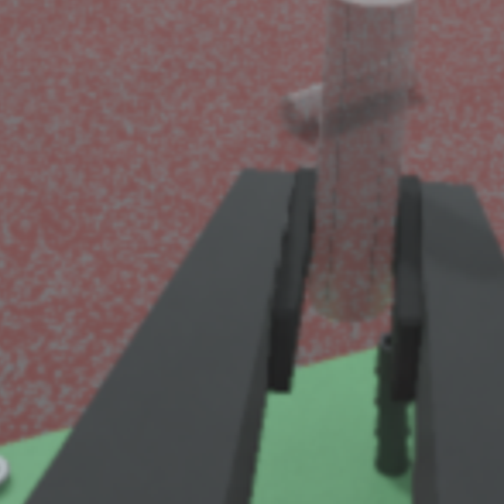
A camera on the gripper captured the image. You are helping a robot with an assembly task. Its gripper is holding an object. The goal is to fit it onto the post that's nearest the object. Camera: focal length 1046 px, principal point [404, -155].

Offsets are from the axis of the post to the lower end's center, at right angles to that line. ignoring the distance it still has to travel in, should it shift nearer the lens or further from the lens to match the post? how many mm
further from the lens, 1.7 mm
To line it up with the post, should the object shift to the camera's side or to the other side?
the other side
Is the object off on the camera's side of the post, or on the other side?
the camera's side
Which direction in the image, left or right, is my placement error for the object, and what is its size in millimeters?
Left, 4.8 mm
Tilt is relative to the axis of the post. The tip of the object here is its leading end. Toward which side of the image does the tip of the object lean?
Left
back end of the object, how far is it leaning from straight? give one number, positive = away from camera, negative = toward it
-2°
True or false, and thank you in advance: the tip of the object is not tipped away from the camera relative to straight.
False
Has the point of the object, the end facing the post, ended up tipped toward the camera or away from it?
Away from it
